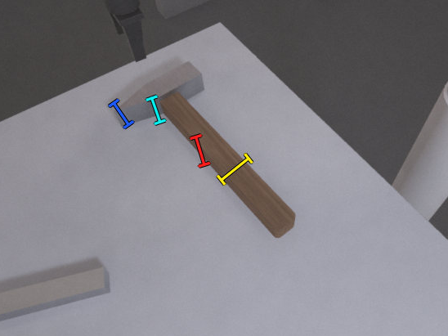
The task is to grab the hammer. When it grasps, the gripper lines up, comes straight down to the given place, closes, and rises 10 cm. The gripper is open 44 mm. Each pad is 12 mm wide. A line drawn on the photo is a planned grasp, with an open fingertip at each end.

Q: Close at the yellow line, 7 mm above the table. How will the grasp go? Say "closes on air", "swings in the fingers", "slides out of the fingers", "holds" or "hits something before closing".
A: swings in the fingers
